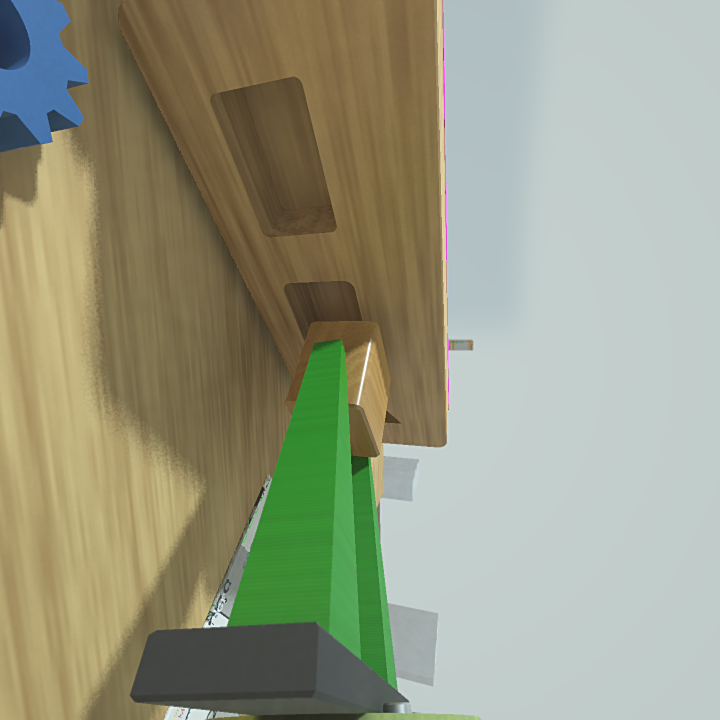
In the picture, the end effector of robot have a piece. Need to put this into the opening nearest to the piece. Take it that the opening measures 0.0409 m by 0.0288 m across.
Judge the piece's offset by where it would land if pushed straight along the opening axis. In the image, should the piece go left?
Yes
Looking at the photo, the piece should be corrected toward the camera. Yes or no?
Yes
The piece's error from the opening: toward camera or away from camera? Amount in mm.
Away from camera, 4.3 mm.
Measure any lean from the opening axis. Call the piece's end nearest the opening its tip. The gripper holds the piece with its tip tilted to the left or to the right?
The tip is tilted to the left.
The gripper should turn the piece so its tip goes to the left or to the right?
So the tip goes to the right.
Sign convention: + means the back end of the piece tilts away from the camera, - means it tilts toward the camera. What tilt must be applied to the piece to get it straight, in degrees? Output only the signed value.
-4
